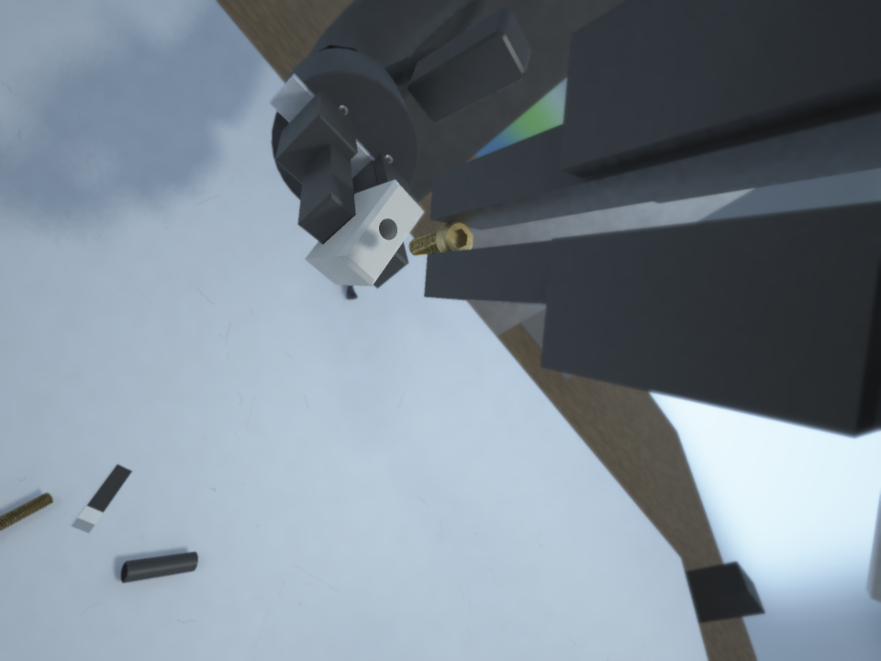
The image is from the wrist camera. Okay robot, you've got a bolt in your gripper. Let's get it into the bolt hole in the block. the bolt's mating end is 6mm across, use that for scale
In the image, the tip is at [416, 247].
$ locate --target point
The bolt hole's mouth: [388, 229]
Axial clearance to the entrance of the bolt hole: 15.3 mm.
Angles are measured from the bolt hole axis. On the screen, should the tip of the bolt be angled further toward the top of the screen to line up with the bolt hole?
Yes
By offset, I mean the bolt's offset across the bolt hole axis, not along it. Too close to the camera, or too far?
Too far.
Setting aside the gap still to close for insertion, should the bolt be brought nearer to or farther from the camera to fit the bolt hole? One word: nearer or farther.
nearer
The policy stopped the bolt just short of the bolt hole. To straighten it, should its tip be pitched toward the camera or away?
Its tip should be pitched toward the camera.
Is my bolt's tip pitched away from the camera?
Yes.
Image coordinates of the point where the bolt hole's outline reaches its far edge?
[397, 228]
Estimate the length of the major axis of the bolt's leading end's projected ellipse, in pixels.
18 px
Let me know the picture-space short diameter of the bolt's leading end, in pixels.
16 px
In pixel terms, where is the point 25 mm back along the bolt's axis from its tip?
[454, 239]
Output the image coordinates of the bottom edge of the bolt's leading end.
[418, 256]
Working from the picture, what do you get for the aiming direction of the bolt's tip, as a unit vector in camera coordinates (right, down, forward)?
[-0.46, -0.09, 0.88]
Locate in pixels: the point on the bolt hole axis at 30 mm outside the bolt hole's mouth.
[438, 220]
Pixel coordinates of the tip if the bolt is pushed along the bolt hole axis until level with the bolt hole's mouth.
[393, 249]
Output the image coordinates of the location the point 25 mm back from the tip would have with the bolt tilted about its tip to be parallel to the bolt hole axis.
[465, 242]
